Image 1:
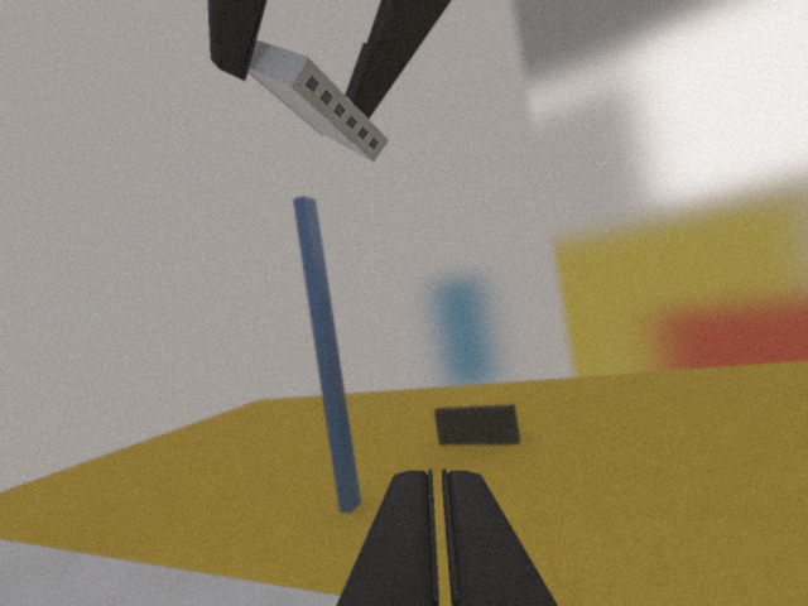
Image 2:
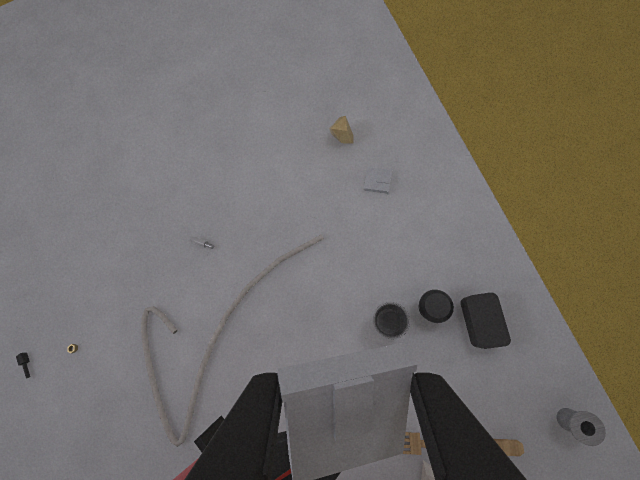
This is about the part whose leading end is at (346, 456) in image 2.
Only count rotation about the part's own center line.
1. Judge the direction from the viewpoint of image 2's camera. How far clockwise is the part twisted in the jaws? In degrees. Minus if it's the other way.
-16

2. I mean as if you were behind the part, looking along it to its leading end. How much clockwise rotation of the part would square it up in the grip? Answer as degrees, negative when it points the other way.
16

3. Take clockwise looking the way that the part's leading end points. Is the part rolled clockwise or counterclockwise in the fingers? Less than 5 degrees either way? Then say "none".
counterclockwise
